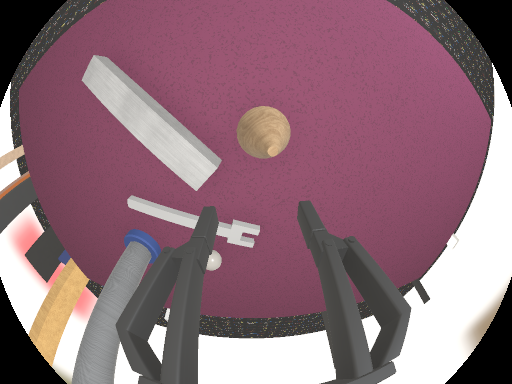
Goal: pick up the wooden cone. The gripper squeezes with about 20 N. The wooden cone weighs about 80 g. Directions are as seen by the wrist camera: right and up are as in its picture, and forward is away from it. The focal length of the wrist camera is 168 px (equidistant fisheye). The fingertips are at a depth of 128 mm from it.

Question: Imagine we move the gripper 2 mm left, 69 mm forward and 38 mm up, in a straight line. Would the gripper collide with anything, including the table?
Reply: No.
